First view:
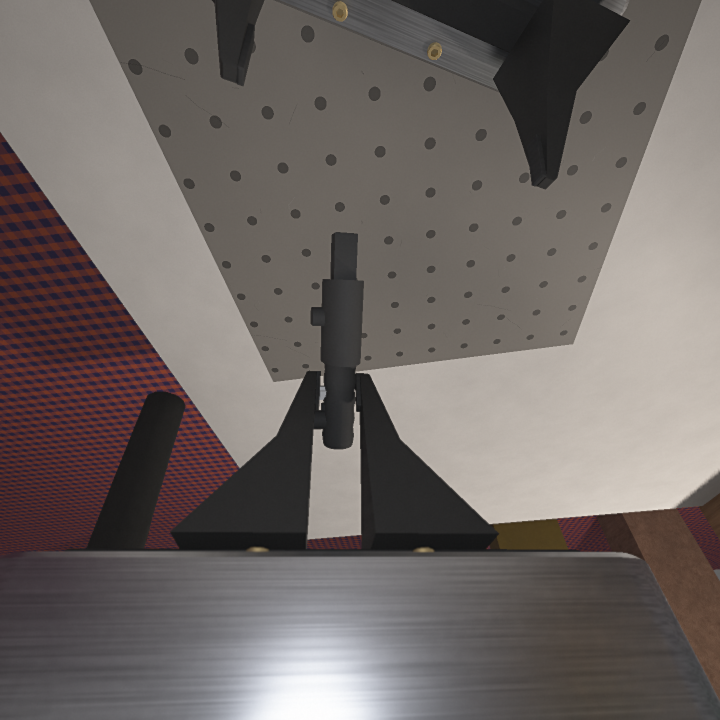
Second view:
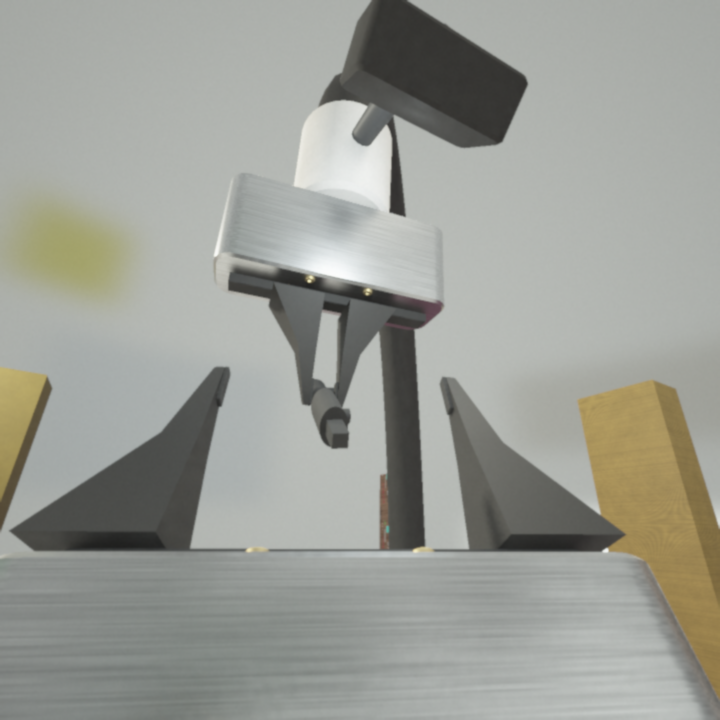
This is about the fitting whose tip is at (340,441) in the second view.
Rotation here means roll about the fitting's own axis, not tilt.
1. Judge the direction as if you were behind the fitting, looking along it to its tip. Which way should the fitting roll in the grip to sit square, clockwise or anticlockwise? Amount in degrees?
Anticlockwise, 8°
